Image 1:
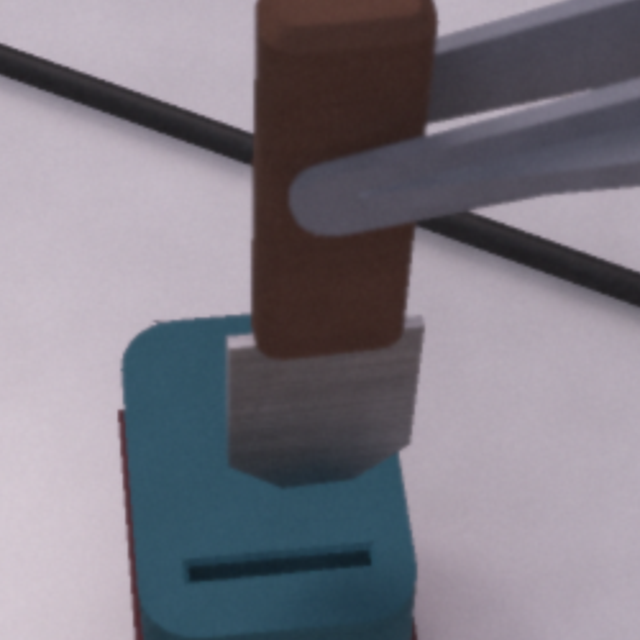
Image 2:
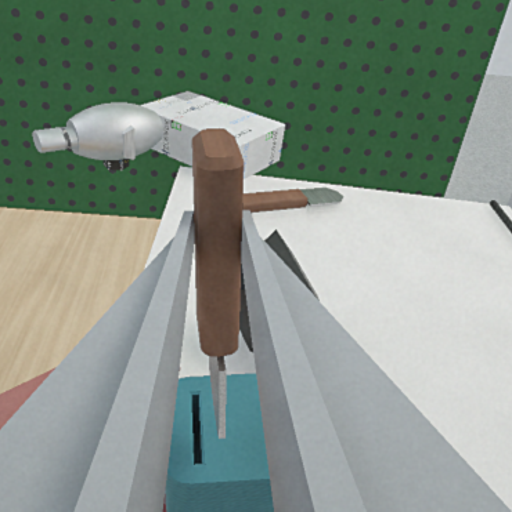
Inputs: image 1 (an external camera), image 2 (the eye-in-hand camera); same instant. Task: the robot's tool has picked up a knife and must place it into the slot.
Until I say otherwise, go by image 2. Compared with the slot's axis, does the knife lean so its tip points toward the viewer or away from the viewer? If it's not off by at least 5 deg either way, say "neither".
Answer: neither
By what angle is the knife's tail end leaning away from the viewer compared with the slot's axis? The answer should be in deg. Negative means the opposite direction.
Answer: -1
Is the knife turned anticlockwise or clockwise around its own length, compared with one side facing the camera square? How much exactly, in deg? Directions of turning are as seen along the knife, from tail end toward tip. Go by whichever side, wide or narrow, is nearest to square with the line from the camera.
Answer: 7 deg anticlockwise
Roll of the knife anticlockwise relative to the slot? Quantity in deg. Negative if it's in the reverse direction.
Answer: 3
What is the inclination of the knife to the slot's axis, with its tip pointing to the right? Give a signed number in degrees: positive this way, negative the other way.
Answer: 0
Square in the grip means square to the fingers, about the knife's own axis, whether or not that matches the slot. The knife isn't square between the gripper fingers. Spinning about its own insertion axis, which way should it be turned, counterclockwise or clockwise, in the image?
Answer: clockwise
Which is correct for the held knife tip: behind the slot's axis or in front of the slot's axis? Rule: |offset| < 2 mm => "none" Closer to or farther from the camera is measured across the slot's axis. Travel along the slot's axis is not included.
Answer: In front
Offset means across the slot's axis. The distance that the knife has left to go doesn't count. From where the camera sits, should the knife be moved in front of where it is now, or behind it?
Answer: behind
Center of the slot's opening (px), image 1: (280, 563)
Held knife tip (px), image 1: (316, 481)
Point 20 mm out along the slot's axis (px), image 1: (279, 486)
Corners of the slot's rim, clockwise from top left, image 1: (187, 563), (369, 546), (371, 562), (189, 579)
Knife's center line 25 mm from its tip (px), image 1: (323, 377)
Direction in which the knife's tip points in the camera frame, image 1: [-0.04, 0.57, 0.82]
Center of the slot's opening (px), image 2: (196, 425)
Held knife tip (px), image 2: (216, 417)
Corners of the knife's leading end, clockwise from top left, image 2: (213, 404), (216, 403), (220, 431), (217, 432)
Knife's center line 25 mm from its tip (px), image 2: (216, 360)
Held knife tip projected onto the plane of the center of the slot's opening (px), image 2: (216, 440)
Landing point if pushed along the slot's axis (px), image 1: (316, 523)
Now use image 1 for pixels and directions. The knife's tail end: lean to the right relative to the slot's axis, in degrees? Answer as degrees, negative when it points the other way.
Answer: 1
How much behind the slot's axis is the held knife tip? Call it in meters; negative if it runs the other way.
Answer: 0.007
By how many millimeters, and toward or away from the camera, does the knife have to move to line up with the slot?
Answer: 7 mm toward the camera.
